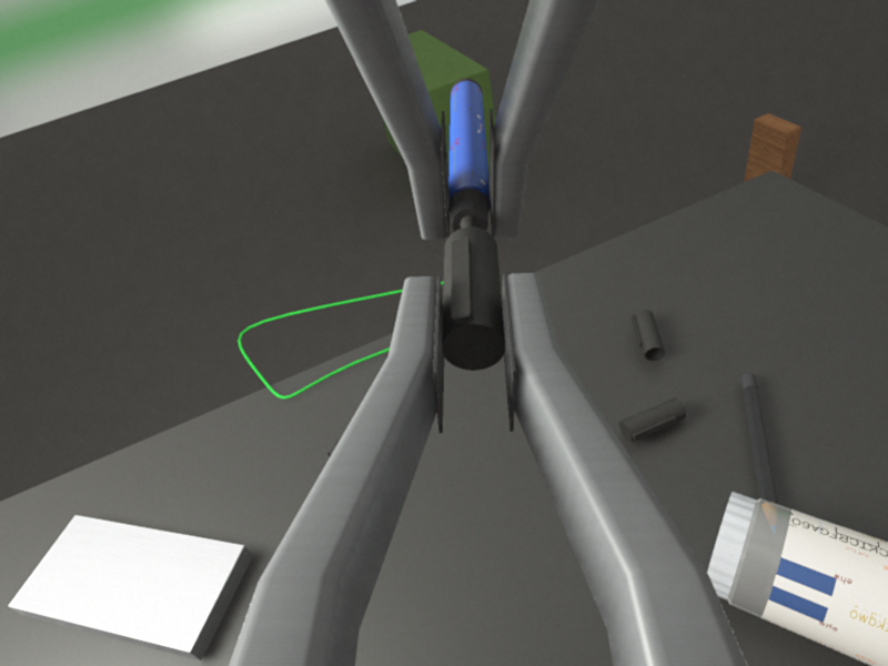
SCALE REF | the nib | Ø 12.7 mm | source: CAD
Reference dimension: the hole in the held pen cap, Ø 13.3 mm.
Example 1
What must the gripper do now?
It's lined up and straight, so slide it straight on.
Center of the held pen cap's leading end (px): (470, 249)
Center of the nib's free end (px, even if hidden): (470, 237)
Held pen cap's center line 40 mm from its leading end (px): (473, 340)
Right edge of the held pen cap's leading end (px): (497, 248)
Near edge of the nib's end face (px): (470, 232)
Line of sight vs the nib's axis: 33°
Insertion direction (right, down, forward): [0.01, -0.68, 0.73]
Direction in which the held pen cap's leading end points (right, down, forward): [0.01, -0.68, 0.73]
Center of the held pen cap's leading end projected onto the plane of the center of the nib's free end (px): (470, 237)
